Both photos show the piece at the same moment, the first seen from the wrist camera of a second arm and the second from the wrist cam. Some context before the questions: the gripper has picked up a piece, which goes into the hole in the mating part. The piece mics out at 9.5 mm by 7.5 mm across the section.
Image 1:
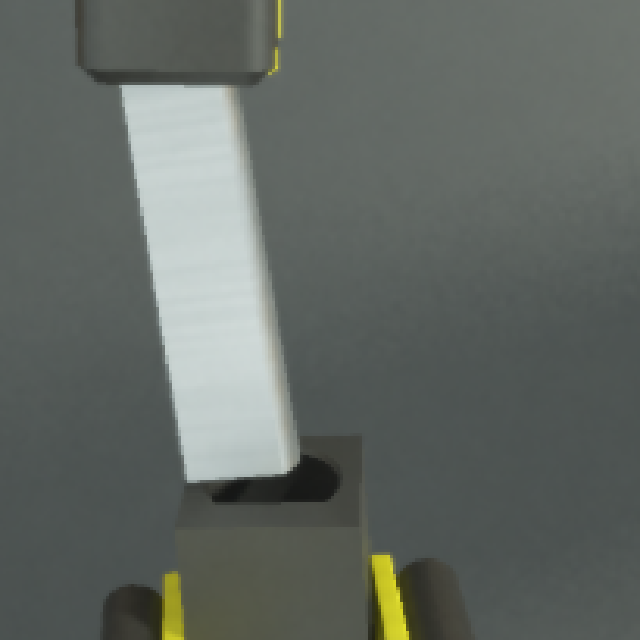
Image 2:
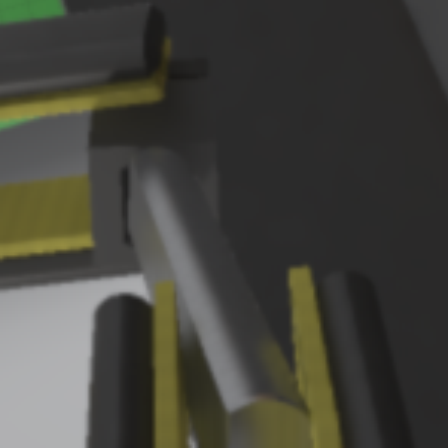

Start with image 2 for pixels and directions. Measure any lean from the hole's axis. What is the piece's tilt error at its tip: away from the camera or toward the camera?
The tip is off by 6.3° away from the camera.

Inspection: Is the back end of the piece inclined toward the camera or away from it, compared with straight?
The back end is inclined 6.3° toward the camera.

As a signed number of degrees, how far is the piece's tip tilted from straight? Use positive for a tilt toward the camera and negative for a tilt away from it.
-6.3°

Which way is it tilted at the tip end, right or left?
left

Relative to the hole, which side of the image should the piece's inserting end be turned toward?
Right

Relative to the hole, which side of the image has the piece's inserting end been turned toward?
Left

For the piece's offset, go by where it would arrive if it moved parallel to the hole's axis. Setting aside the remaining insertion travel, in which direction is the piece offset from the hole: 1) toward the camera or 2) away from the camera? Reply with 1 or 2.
1

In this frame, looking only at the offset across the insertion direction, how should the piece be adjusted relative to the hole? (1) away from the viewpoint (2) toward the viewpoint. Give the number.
1

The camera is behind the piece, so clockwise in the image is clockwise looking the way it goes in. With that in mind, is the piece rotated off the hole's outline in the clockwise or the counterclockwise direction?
It's rotated off in the clockwise direction.
